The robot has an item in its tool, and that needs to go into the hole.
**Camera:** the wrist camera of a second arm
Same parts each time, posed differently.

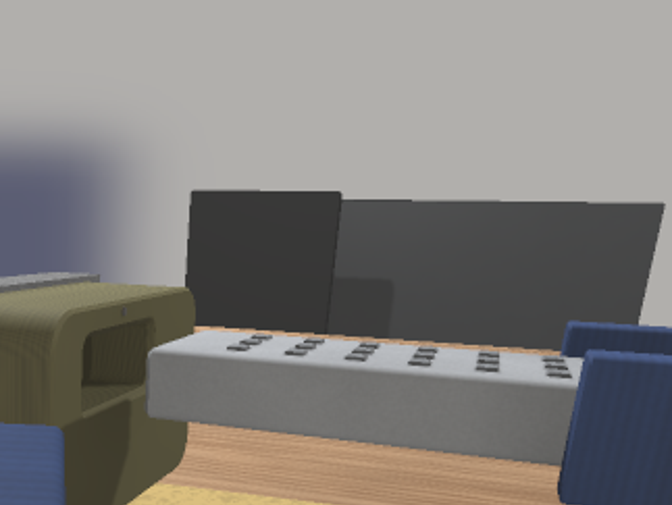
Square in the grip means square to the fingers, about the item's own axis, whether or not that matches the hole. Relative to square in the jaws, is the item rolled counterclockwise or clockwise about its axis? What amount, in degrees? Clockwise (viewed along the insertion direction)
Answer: 0°
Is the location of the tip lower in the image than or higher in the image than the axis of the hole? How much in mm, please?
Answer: 0.0 mm
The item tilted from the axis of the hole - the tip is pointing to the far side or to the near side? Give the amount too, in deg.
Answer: 0°
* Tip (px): (175, 370)

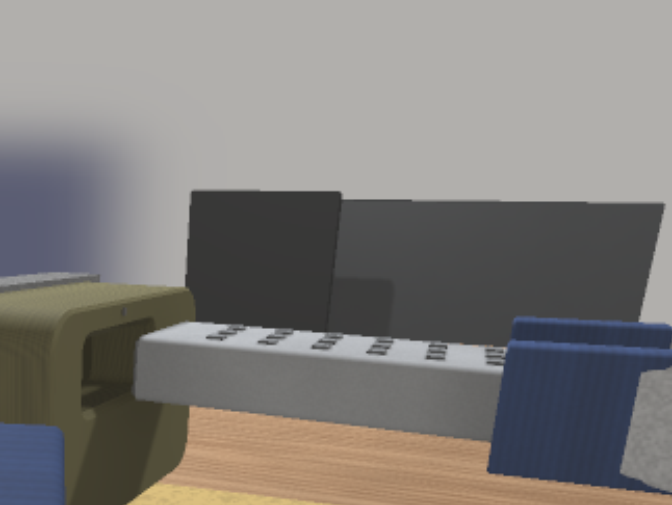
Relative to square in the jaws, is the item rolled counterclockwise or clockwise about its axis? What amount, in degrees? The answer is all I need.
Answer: 0°
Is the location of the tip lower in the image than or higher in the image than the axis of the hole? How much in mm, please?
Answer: Higher, 2.7 mm
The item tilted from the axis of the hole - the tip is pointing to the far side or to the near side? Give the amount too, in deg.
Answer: Near side, 2°
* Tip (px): (159, 357)

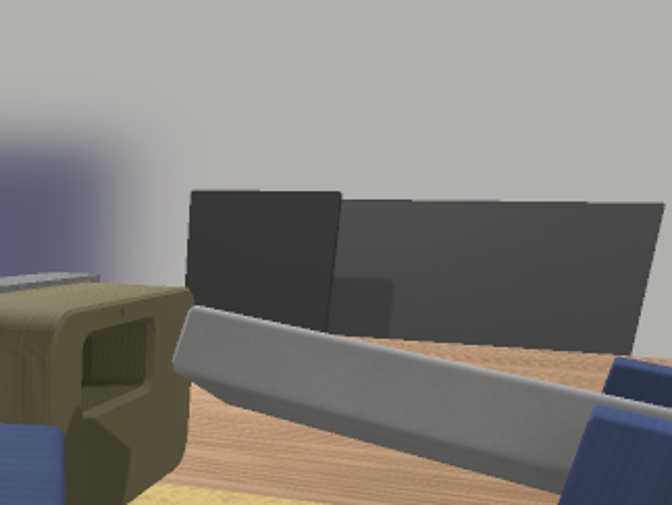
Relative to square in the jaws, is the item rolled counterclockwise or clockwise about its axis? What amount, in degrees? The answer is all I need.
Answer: Clockwise, 23°
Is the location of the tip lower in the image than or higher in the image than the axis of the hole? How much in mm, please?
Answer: Higher, 3.6 mm
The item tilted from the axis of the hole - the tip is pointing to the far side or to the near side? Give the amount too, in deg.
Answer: Far side, 7°
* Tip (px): (209, 357)

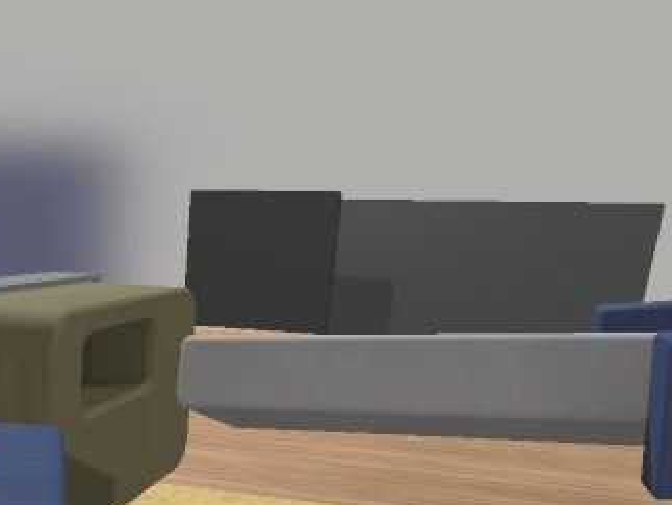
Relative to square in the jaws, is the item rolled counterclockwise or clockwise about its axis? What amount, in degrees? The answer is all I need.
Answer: Clockwise, 18°
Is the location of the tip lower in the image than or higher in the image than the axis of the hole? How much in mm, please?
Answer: Lower, 2.7 mm
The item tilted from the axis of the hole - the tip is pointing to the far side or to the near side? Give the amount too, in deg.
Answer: Far side, 4°
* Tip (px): (209, 385)

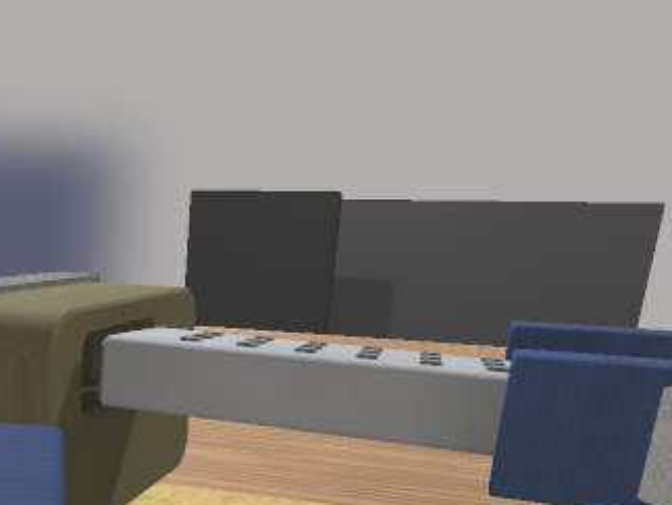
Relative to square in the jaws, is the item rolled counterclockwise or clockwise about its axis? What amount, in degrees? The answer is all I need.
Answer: Clockwise, 3°
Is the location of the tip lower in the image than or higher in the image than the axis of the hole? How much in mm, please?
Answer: Higher, 0.7 mm
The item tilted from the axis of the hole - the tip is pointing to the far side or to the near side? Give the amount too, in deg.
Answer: Near side, 4°
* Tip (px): (128, 362)

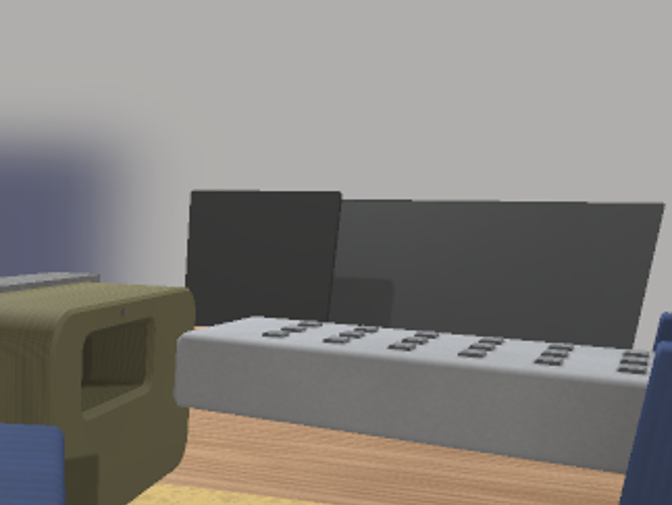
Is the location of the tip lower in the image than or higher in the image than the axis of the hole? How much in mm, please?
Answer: Higher, 3.5 mm
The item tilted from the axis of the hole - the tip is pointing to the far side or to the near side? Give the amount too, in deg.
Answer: Far side, 8°
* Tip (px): (215, 358)

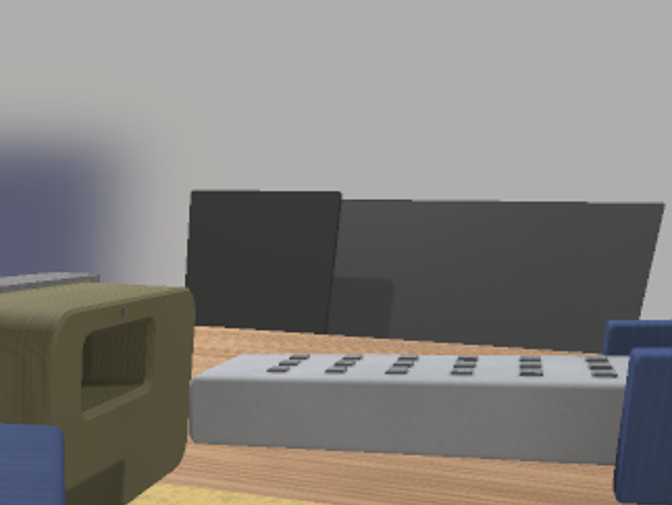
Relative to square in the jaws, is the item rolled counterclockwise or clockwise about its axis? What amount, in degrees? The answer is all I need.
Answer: 0°
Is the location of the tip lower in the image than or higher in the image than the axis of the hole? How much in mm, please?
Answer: Lower, 4.8 mm
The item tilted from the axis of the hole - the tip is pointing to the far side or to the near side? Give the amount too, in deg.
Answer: Far side, 2°
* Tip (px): (216, 395)
